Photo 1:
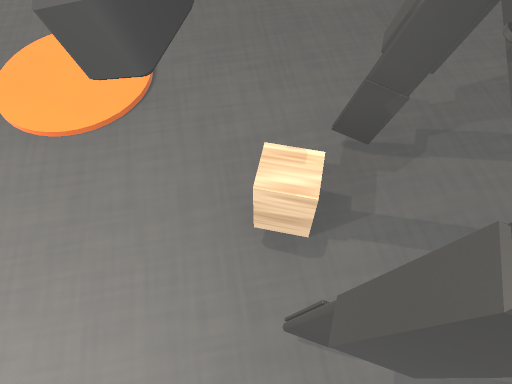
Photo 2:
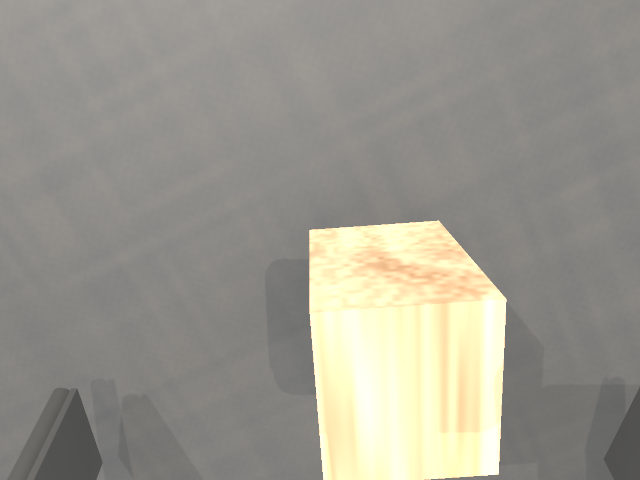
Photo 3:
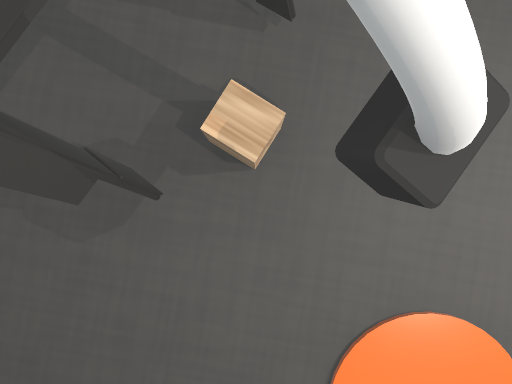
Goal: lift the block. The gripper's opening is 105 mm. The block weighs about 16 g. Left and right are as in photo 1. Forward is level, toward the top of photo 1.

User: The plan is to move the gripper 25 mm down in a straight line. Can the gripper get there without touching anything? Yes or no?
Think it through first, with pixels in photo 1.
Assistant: Path of the gripper's tip: (332, 218) to (324, 239)
Height above the table: 12 mm to -13 mm
After 10 mm, a finger hits the table at (363, 154).
Answer: No
